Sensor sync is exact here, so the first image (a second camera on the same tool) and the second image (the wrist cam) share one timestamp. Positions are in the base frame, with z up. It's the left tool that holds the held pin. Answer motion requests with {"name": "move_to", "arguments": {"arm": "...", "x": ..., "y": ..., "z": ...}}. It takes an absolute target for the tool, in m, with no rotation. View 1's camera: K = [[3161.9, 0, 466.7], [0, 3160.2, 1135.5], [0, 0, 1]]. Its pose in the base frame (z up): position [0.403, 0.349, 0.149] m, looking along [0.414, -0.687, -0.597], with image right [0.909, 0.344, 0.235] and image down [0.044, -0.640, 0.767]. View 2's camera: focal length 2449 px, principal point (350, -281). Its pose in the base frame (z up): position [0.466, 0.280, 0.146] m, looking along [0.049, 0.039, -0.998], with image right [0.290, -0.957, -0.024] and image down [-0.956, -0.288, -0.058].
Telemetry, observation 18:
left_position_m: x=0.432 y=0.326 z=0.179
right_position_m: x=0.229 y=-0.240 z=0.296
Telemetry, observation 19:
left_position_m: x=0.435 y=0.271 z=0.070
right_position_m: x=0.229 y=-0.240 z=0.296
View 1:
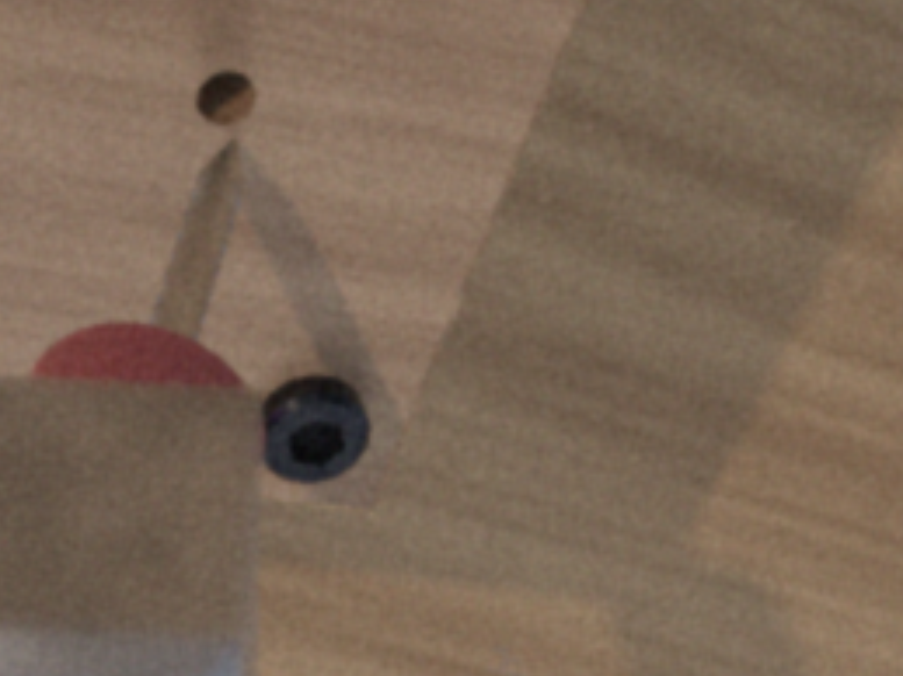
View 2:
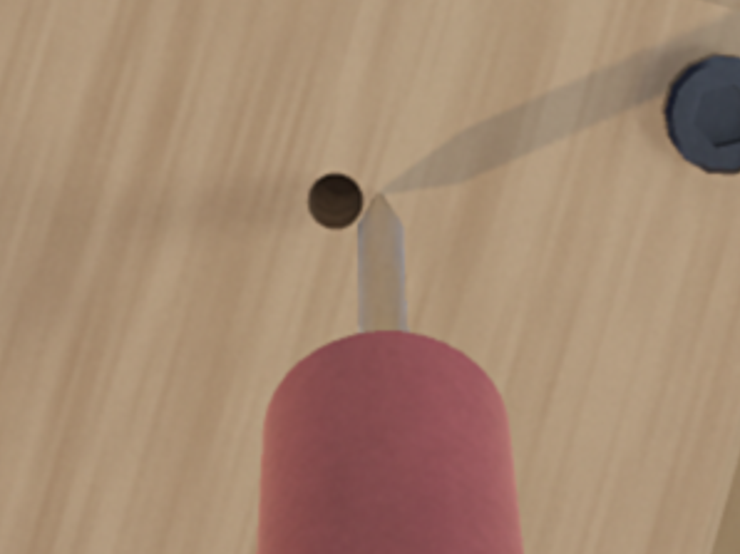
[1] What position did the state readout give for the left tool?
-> x=0.435 y=0.271 z=0.070

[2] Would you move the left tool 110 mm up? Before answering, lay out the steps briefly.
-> Now at x=0.435 y=0.271 z=0.070
Move by x=0.000 y=0.000 z=0.110
x: 0.435 + 0.000 = 0.435
y: 0.271 + 0.000 = 0.271
z: 0.070 + 0.110 = 0.180
=> {"name": "move_to", "arguments": {"arm": "left", "x": 0.435, "y": 0.271, "z": 0.180}}

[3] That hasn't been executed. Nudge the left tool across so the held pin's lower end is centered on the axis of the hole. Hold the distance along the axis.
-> {"name": "move_to", "arguments": {"arm": "left", "x": 0.434, "y": 0.273, "z": 0.070}}
